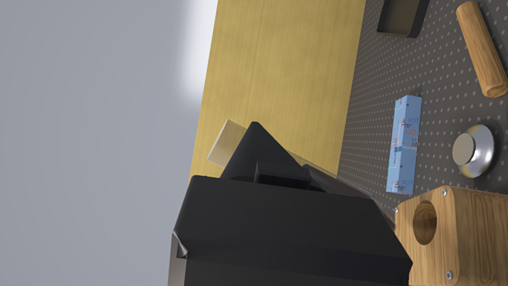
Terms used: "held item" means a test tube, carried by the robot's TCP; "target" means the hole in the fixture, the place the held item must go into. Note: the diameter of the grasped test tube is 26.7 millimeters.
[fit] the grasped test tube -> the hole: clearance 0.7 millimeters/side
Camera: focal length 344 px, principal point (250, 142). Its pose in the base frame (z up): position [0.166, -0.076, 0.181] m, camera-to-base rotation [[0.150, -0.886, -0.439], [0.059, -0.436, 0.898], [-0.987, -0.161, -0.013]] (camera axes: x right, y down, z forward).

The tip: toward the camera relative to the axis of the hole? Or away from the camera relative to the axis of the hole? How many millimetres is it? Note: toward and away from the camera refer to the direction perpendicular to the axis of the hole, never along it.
2.1 mm away
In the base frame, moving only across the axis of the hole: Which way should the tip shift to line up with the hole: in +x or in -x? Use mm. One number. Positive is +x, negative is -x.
+6.9
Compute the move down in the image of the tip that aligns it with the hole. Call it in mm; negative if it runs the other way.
-6.9
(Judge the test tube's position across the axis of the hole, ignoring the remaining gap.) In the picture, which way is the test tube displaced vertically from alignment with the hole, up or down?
Down
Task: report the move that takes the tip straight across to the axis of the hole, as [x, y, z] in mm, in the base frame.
[6.9, 2.3, 0.0]
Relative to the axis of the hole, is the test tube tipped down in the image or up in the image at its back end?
Up
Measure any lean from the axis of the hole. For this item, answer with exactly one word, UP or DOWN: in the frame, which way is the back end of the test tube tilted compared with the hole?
UP
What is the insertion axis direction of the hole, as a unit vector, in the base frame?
[0.00, 0.00, -1.00]
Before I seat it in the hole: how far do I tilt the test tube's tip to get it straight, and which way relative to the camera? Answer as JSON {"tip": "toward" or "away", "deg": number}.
{"tip": "toward", "deg": 10}
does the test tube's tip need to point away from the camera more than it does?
no
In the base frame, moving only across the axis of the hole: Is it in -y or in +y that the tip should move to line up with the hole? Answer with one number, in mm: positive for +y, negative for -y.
+2.3
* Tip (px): (392, 228)
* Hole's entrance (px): (424, 222)
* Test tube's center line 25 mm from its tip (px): (359, 211)
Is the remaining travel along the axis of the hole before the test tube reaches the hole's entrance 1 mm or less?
No
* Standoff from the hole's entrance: 18.4 mm
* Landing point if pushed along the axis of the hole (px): (421, 233)
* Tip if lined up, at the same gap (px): (395, 217)
